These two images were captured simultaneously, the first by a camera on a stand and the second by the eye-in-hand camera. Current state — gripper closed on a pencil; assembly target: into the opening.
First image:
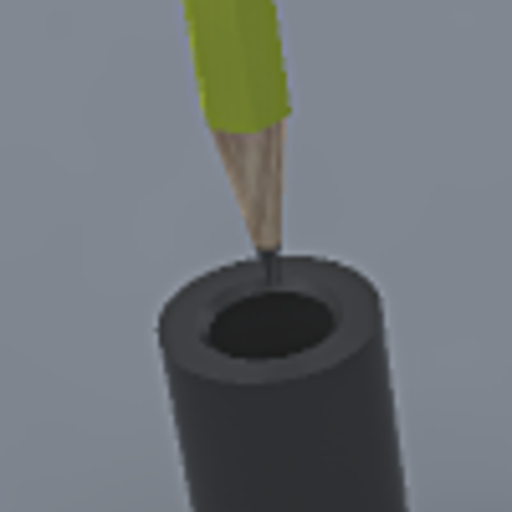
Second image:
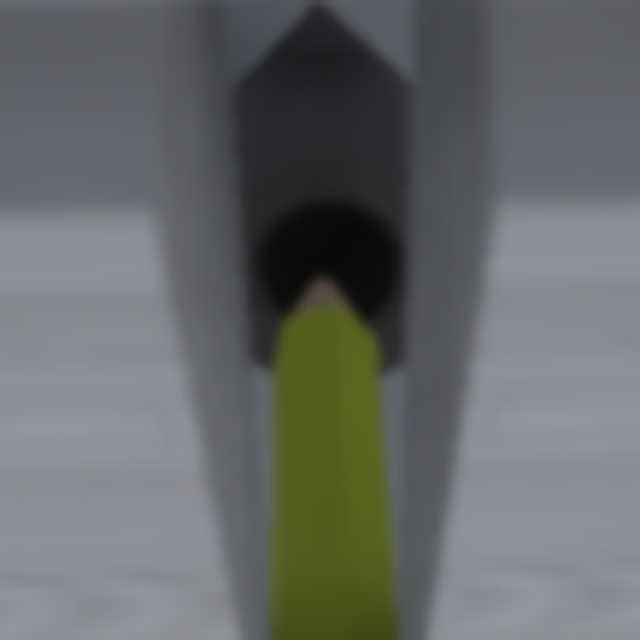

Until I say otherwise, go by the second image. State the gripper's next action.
It's lined up and straight, so slide it straight in.
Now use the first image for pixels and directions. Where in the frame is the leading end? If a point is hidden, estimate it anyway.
(273, 283)
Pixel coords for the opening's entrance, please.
(269, 317)
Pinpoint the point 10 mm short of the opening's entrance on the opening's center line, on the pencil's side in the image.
(256, 233)
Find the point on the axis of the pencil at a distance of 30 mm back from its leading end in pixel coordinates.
(230, 12)
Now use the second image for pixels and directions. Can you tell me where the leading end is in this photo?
(322, 280)
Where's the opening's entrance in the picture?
(329, 273)
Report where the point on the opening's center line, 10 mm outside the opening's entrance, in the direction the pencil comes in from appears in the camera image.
(331, 308)
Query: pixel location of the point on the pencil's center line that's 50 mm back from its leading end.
(329, 490)
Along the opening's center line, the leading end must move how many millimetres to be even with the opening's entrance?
4.2 mm
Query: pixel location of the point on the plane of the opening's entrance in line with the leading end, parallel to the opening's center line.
(322, 265)
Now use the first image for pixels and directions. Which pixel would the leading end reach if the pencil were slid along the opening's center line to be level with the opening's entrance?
(279, 318)
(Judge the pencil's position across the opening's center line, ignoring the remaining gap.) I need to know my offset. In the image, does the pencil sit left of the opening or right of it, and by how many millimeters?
Right of it, 0.9 mm
